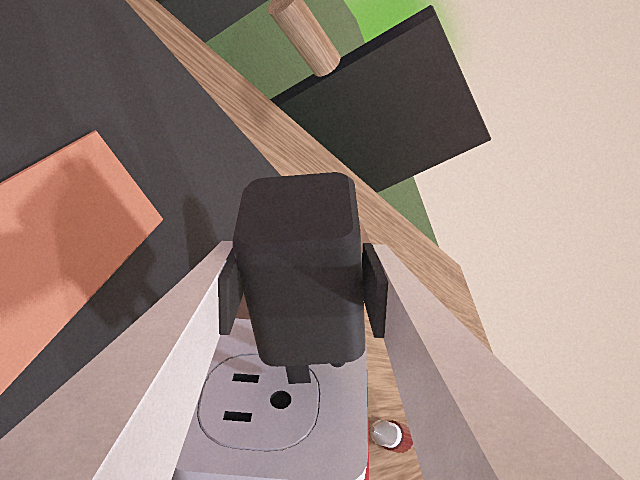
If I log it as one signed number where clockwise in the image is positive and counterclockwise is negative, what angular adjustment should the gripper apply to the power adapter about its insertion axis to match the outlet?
4°
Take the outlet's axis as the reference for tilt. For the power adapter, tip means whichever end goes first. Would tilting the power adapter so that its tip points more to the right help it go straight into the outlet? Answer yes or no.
no
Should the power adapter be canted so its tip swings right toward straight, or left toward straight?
Left
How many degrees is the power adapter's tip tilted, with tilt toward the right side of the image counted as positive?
7°
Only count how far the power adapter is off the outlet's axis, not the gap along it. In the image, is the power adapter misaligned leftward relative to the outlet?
No
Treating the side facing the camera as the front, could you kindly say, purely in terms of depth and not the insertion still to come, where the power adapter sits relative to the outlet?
Behind it
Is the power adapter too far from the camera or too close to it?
Too far from the camera, by 9 mm.
